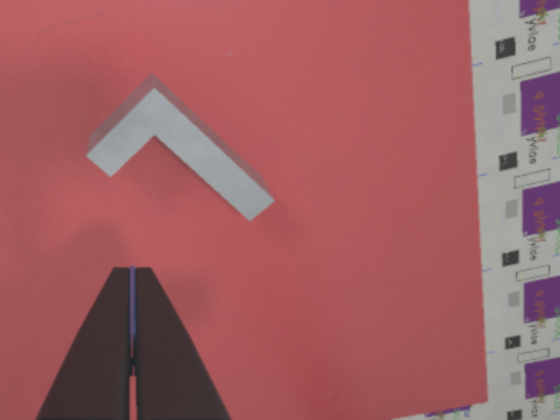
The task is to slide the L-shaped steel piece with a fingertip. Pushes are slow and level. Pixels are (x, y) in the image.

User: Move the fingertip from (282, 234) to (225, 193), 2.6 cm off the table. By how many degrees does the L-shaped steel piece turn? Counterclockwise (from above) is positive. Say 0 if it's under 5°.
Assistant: 0
